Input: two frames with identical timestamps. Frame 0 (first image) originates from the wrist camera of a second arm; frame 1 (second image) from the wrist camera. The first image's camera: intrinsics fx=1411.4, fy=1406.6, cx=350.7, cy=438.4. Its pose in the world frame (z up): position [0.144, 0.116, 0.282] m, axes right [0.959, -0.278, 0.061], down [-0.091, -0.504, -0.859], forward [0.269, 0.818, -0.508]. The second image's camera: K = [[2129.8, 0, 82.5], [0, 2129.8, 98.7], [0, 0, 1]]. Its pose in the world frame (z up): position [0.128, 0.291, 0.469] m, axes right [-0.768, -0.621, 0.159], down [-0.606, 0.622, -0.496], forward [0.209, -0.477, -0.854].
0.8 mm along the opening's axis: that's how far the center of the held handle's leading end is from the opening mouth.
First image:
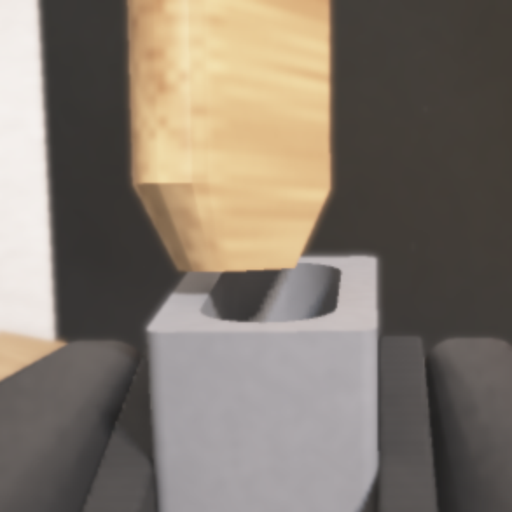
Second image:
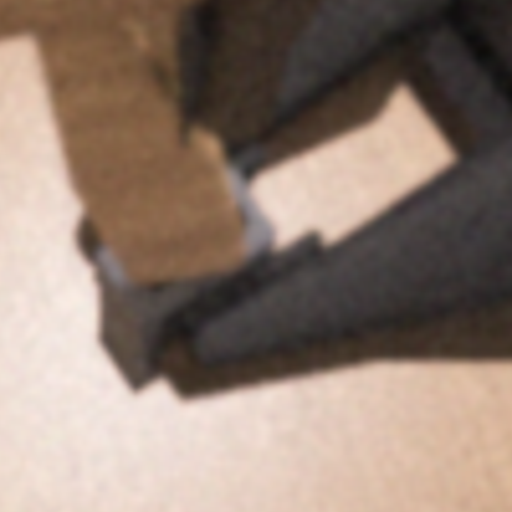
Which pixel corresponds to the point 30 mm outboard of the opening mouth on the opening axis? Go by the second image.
[201, 167]
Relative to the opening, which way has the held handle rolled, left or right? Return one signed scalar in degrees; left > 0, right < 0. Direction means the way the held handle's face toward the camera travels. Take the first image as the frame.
+24
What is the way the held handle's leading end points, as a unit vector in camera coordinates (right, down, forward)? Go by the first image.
[0.00, 0.99, 0.14]
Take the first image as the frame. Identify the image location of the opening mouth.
[275, 289]
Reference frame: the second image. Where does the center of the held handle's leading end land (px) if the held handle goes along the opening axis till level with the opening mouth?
[186, 263]
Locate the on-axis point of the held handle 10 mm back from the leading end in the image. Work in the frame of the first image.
[235, 61]
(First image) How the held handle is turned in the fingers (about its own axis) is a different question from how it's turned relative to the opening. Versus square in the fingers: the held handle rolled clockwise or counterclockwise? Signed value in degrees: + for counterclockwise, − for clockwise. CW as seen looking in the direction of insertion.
+7
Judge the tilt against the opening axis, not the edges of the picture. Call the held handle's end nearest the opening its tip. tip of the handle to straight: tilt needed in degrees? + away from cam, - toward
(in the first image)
+8°
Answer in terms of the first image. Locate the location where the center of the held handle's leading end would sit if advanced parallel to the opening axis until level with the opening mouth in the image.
[239, 284]
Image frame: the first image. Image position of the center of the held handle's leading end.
[239, 269]
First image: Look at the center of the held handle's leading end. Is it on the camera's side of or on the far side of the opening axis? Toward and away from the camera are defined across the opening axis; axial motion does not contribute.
Far side
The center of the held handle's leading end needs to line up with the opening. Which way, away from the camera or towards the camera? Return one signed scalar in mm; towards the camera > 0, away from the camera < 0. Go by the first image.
+1.6
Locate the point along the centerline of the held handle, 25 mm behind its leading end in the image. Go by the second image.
[167, 219]
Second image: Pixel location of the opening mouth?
[188, 243]
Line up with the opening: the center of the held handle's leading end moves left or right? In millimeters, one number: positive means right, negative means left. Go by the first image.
+1.8
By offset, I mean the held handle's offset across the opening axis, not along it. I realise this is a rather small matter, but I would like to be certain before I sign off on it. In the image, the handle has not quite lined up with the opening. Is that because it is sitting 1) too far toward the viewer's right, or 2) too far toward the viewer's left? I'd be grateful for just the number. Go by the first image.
2
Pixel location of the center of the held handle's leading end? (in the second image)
[187, 261]
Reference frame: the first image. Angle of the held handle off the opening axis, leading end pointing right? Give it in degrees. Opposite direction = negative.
-1
